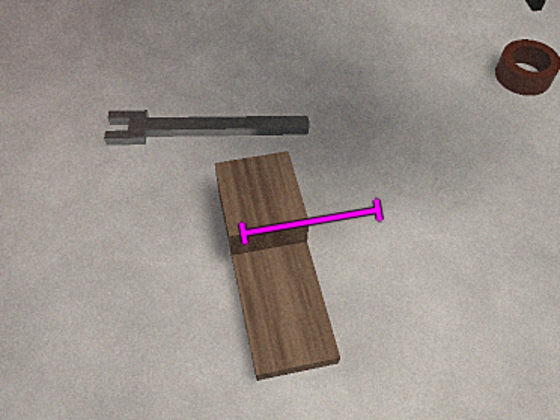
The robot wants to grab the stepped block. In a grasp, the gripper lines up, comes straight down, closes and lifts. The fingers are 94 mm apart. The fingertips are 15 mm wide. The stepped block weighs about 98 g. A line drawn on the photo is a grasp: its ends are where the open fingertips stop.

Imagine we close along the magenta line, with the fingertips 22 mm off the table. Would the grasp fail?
Yes
